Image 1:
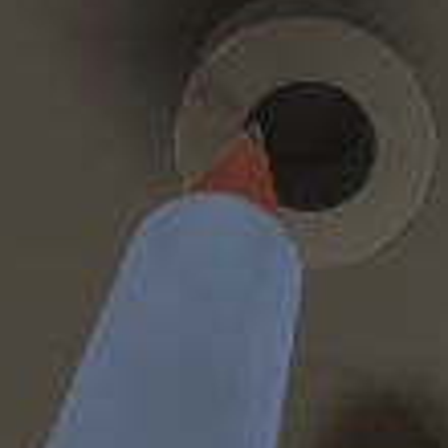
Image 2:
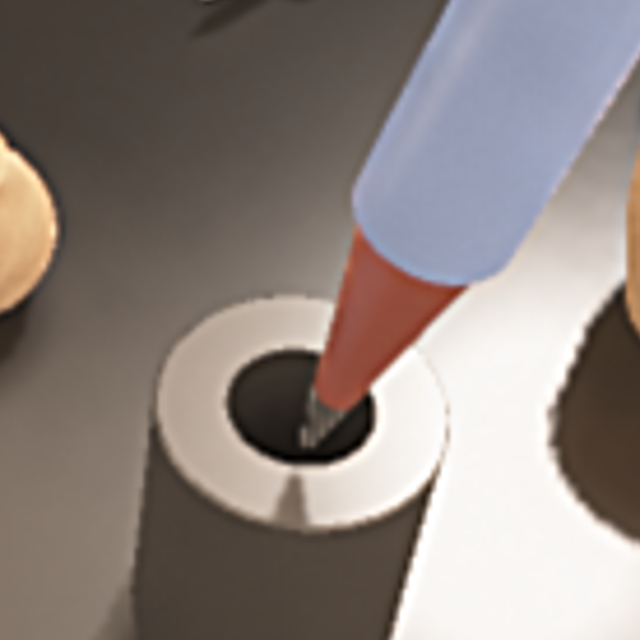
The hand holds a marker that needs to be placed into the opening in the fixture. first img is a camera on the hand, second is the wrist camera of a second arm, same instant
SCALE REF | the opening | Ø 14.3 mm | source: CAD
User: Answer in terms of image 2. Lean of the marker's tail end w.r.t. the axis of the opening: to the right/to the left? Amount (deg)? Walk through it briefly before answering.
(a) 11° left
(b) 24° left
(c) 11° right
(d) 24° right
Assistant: Leading end at (307, 440)
50 mm back along its center line: (518, 72)
If it were straight, that would be at (387, 51)
The difference has a component of 132.6 px to the right
At about 13.53 px/mm, that's 132.6 / 13.53 = 9.8 mm
Its tail end leans asin(9.8 / 50) = 11° that way, so its leading end points to the left
Answer: c
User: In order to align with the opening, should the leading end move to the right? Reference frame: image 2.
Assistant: no
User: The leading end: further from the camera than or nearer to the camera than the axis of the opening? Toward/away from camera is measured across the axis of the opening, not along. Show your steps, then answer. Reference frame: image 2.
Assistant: Leading end at (307, 440), opening at (301, 406)
Gap along the axis ≈ 2.9 mm
Pushed straight in, it lands at (303, 459)
Its miss has a component of 51.1 px nearer to the camera
Scale that way ≈ 8.44 px/mm
Offset = 51.1 / 8.44 = 6.1 mm
Answer: nearer
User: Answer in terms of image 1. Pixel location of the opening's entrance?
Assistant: (308, 147)
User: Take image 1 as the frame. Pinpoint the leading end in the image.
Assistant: (253, 128)
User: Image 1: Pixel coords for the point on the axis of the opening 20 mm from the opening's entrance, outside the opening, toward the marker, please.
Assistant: (315, 190)
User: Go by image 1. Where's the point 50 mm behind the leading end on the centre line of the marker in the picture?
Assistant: (181, 388)
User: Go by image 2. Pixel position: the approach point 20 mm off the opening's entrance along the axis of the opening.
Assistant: (328, 270)
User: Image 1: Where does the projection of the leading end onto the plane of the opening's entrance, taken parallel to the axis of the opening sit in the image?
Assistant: (253, 123)
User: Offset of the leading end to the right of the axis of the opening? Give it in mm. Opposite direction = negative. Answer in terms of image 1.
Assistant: -5.8
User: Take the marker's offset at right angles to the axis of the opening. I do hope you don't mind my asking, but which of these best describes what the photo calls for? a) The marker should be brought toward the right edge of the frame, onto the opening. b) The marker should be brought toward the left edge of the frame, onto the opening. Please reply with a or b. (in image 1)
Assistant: a
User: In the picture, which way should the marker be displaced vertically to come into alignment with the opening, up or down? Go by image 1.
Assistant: Down
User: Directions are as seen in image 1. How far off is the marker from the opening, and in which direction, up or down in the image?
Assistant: 2.1 mm up
